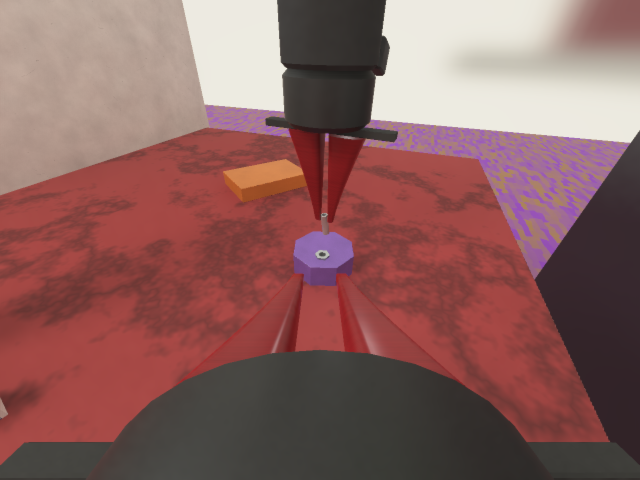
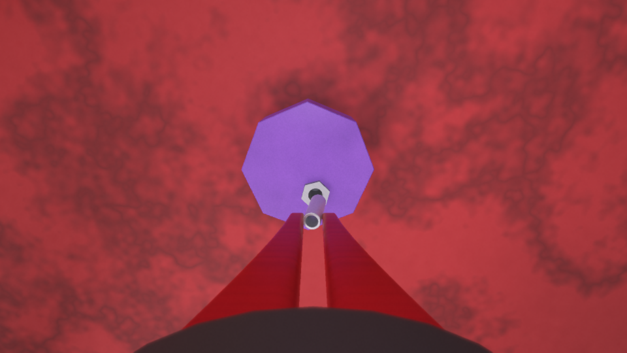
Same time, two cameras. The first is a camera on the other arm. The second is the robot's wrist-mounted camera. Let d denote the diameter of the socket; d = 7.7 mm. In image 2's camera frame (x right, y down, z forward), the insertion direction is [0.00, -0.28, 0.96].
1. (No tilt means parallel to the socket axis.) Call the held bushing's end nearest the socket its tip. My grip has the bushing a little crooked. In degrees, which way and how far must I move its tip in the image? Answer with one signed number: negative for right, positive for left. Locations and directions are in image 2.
8°
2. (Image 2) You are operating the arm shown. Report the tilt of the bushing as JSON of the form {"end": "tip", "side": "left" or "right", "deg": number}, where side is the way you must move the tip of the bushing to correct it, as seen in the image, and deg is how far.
{"end": "tip", "side": "left", "deg": 8}
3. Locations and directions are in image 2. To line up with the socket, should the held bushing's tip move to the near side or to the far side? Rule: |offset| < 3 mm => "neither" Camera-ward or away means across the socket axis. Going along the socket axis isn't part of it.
Far side
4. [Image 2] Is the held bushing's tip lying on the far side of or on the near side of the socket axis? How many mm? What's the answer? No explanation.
6 mm to the near side
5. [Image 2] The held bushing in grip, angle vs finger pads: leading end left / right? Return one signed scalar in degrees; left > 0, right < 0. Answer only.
-8
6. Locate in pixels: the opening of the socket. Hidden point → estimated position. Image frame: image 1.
(322, 254)
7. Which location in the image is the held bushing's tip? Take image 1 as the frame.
(326, 233)
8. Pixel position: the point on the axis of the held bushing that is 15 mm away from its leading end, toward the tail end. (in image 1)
(324, 220)
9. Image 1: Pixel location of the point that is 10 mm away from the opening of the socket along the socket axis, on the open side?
(322, 247)
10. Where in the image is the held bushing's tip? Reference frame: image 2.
(318, 201)
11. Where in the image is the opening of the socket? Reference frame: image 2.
(315, 195)
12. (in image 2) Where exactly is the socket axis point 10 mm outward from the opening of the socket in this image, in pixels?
(315, 202)
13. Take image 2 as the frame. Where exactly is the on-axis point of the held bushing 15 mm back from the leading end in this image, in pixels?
(314, 214)
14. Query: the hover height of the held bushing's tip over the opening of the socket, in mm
25
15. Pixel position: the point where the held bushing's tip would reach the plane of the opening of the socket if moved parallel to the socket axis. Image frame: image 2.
(317, 184)
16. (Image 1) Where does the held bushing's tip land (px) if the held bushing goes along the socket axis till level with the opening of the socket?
(325, 251)
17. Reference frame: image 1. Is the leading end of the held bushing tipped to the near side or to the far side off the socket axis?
Near side
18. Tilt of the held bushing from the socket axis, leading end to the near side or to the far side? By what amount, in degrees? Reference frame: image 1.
3 deg to the near side
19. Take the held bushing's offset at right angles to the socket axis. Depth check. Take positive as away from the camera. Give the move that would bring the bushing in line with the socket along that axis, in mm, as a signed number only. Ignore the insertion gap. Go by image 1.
-5
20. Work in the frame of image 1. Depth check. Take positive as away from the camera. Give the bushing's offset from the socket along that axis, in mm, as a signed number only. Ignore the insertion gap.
+5
